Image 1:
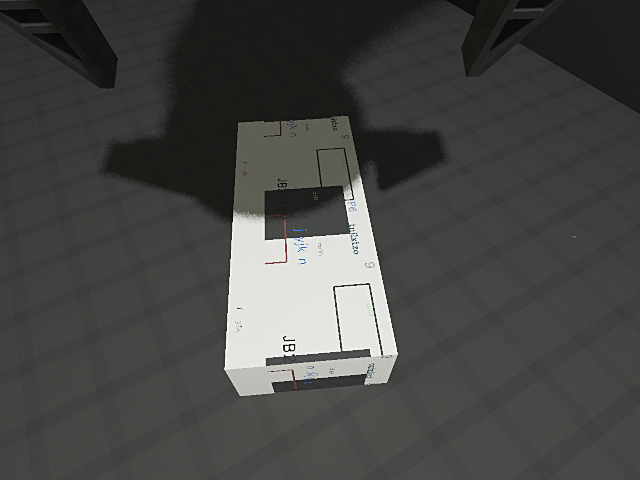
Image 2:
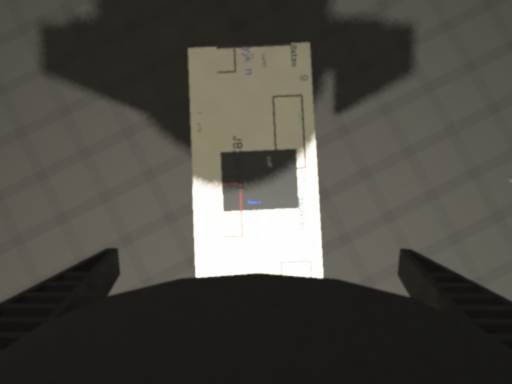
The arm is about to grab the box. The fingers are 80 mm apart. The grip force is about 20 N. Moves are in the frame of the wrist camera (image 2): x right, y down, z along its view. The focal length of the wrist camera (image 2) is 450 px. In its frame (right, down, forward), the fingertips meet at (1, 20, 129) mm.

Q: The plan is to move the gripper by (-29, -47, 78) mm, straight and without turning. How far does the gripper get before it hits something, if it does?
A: All the way

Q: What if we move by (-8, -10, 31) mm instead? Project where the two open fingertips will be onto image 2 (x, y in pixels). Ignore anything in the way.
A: (122, 218) and (347, 218)

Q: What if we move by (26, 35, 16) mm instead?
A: (216, 361) and (465, 362)
